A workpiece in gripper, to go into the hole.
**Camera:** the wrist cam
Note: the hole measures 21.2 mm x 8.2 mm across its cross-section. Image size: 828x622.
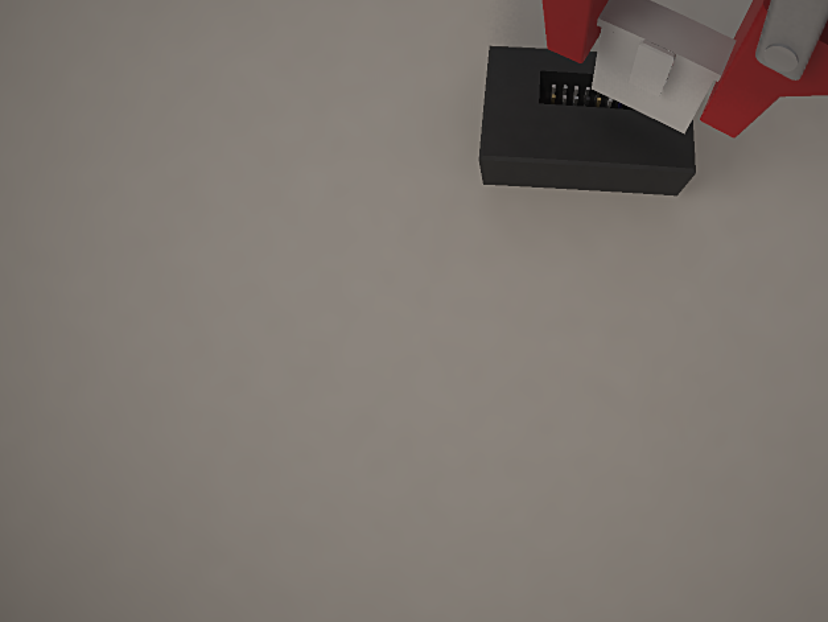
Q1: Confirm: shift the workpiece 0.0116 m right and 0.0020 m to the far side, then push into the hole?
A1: Not yet. That move goes the wrong way. Twist the workpiece 25° counterclockwise, as seen from its top. Shift the workpiece 0.0116 m left and 0.0020 m to the far side. Then slide it straight in.
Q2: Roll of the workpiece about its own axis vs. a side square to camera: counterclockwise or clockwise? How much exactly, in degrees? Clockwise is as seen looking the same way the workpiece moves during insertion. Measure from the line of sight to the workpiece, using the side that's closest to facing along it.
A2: Clockwise, 7°
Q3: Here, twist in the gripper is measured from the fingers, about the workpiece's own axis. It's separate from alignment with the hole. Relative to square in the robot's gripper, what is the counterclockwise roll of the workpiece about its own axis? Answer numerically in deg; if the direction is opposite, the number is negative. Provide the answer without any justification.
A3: 0
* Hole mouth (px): [588, 89]
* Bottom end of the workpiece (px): [644, 97]
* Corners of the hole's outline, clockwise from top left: [540, 70], [636, 77], [637, 110], [538, 103]
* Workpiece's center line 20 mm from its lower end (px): [663, 42]
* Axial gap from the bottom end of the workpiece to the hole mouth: 0.0081 m
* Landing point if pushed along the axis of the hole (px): [637, 114]
